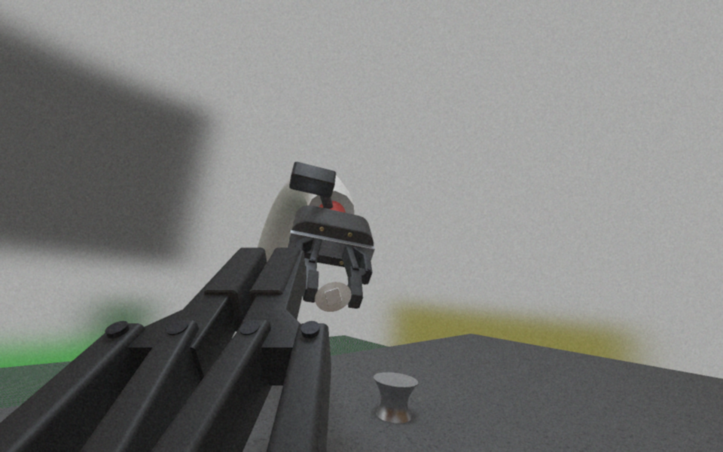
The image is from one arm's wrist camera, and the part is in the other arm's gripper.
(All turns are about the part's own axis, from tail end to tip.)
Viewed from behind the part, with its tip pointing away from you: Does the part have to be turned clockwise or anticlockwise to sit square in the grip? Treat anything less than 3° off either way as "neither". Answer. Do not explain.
anticlockwise
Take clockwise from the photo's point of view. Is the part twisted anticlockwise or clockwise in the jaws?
anticlockwise
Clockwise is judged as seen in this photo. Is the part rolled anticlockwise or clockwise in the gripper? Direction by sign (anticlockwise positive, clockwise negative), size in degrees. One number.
25.6
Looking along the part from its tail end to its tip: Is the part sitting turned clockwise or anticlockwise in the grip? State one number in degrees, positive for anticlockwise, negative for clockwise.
-25.6
